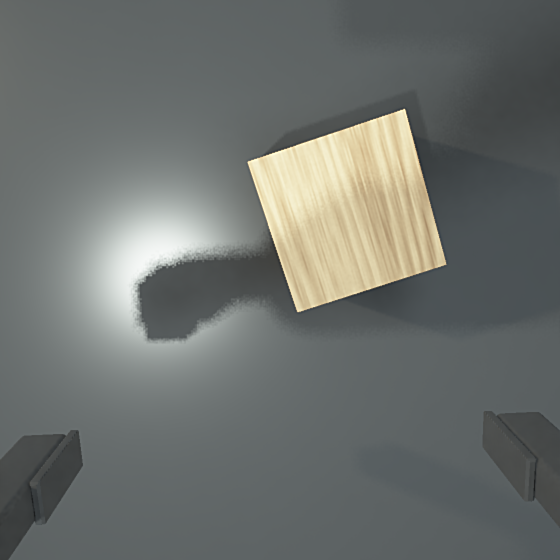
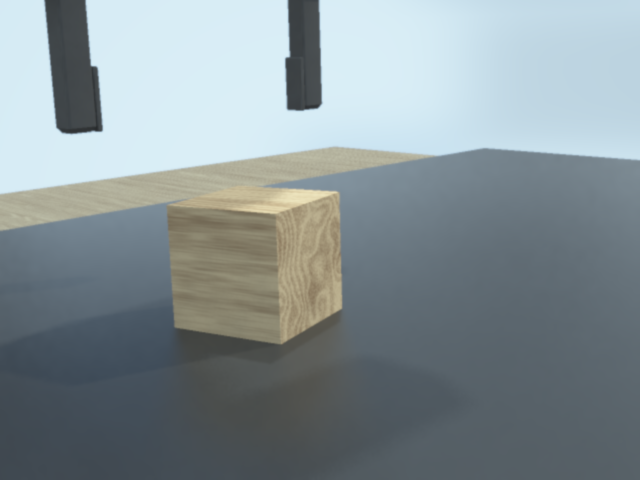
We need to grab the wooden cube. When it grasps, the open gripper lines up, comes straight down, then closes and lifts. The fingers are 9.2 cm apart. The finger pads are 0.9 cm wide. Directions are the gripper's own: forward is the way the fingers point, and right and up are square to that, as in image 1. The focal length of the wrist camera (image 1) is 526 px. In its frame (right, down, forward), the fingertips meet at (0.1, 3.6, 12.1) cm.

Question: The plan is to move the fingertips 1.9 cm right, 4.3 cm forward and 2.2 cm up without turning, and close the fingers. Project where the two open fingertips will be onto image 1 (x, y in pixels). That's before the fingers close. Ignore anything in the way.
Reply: (186, 304) and (490, 290)

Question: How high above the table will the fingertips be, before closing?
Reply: 1.9 cm

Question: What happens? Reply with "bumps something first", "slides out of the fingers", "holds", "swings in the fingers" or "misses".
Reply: slides out of the fingers

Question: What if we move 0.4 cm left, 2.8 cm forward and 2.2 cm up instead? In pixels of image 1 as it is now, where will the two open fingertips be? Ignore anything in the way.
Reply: (91, 323) and (429, 308)

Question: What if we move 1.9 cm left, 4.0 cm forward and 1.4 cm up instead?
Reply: (60, 339) and (368, 325)
